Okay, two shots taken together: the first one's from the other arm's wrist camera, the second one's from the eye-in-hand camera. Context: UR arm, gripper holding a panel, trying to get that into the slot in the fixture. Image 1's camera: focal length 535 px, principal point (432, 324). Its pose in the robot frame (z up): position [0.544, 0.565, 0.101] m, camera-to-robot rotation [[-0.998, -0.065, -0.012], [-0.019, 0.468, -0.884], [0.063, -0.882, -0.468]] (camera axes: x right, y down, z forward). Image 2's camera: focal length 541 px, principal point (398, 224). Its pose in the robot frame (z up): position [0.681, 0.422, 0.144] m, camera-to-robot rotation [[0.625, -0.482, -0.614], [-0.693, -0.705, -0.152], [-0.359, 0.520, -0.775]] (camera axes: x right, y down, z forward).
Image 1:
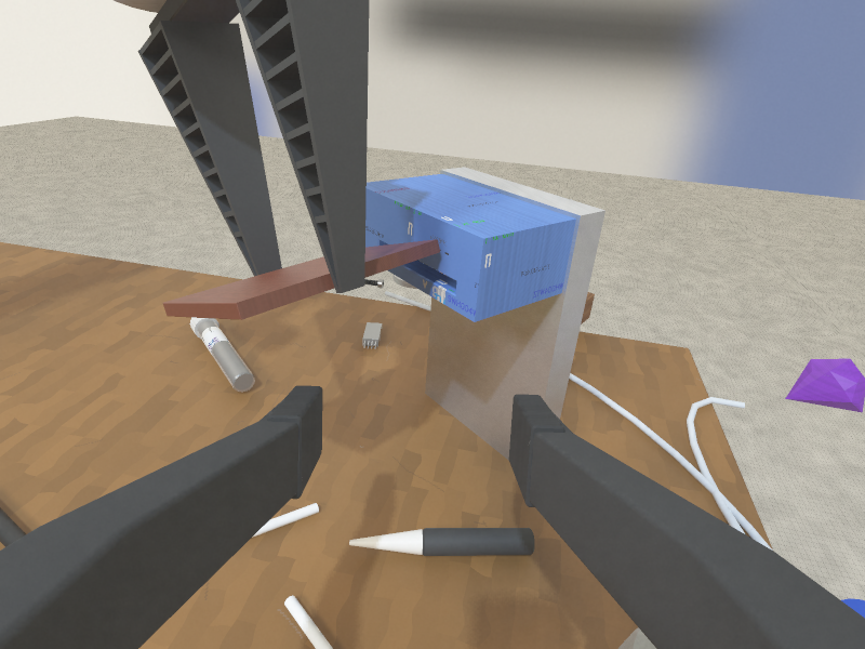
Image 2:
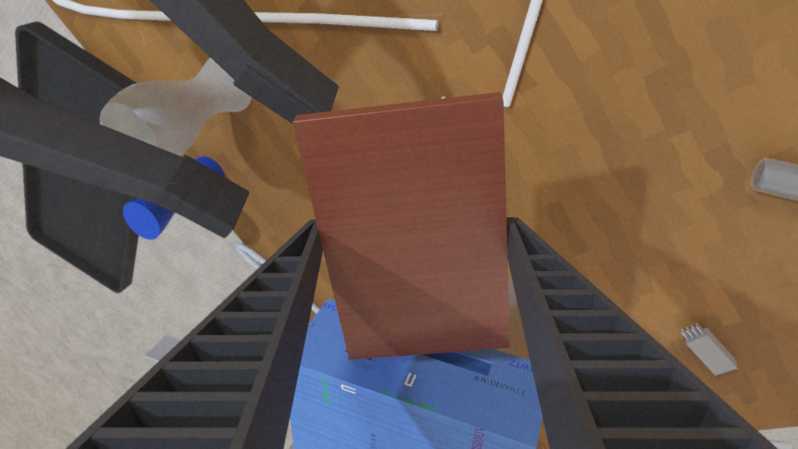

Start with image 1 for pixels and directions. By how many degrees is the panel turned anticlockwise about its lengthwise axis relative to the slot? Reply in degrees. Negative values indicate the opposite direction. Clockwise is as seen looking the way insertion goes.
20
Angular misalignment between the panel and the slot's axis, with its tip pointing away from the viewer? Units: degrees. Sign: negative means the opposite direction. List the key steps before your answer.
If it were straight, the panel would be seen about 57° from end-on
It's seen about 48° from end-on
Its rear end leans 57 - 48 = 9° toward the viewer, so its tip points away from the viewer
So: 9
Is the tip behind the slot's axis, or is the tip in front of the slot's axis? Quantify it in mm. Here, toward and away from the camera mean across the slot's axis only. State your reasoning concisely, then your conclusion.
Image 1: tip at (392, 250), slot at (413, 265)
Image 2: tip at (428, 348), slot at (415, 345)
Let g be the gap along the axis, d the offset away from image 1's camera, and s the offset downward in image 1
s ≈ -7.8 mm
In image 1 it looks 7.0 mm out along the axis: 0.82 g + 0.57 d + 0.01 s = 7.0
In image 2 it looks 4.2 mm across the axis (right is positive): 0.99 d - 0.16 s = 4.2
Solving: g = 6.6 mm, d = 3.0 mm
So: Behind, 3.0 mm
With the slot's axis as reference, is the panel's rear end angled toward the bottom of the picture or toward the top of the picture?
Down
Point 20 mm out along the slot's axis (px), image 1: (372, 274)
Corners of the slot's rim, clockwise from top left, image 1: (378, 240), (455, 281), (454, 294), (378, 251)
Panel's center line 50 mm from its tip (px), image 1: (287, 282)
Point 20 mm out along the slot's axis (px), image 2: (419, 302)
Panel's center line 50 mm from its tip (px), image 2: (411, 217)
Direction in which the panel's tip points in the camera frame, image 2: [0.12, 0.85, 0.51]
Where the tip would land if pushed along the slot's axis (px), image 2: (426, 362)
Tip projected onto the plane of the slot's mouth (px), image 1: (405, 247)
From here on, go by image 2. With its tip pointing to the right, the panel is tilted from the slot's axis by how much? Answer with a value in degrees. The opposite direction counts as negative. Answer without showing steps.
10
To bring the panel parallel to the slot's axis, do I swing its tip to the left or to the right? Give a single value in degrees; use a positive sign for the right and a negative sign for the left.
-10
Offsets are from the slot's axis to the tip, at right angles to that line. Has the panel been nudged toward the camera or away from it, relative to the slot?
Toward it
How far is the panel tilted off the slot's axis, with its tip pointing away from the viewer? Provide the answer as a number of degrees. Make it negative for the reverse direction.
-3
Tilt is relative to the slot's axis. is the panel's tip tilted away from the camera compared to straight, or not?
no
